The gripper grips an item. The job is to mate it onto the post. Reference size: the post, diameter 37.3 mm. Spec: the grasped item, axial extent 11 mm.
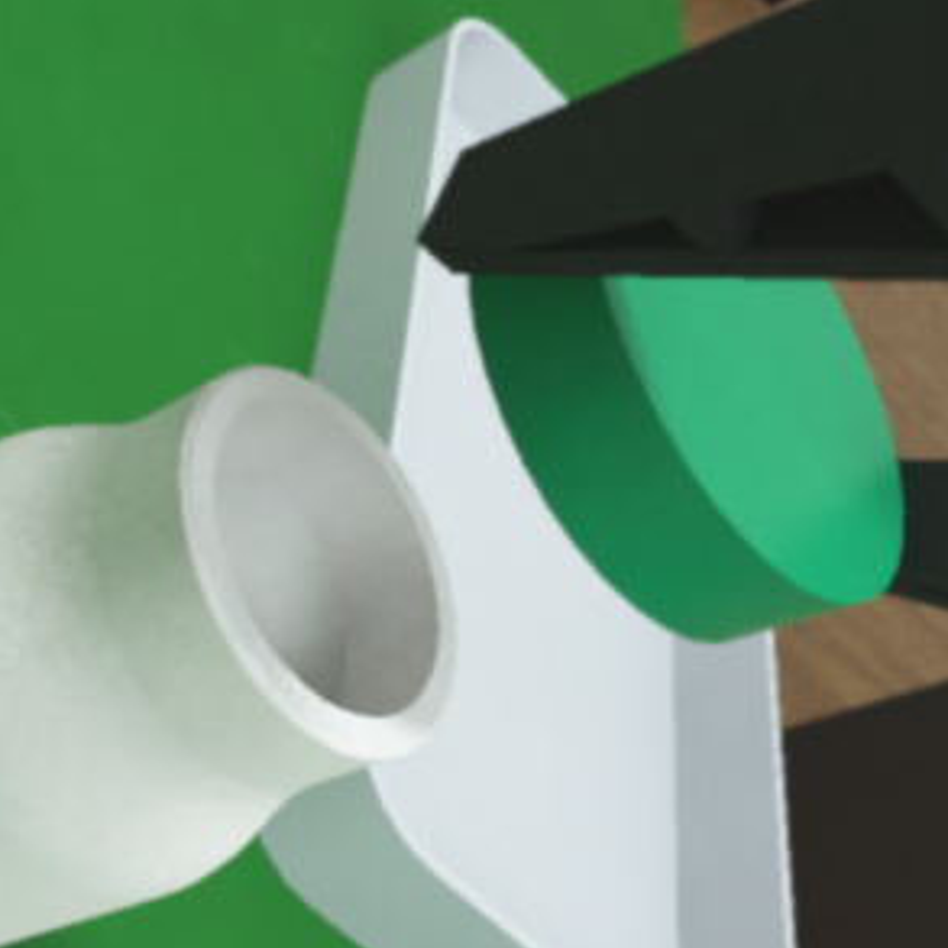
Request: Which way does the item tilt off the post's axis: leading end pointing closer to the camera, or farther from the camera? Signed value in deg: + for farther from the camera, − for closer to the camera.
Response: 2
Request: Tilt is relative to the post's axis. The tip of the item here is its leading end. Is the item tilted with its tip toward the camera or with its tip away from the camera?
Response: It's tilted 2° with its tip away from the camera.
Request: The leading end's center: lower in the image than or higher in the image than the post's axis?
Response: higher
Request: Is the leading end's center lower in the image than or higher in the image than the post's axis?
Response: higher
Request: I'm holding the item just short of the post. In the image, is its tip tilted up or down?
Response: Up
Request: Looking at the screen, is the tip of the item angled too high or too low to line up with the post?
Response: Too high
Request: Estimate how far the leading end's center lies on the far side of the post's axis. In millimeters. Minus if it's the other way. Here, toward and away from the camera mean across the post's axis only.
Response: 4.9
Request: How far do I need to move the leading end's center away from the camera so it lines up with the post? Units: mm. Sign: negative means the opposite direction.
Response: -4.9
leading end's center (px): (627, 392)
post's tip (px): (331, 550)
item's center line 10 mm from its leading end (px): (736, 347)
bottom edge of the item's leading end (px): (744, 633)
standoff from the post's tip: 30.3 mm
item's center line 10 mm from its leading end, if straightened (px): (736, 343)
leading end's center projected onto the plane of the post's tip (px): (348, 518)
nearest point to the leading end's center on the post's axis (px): (616, 425)
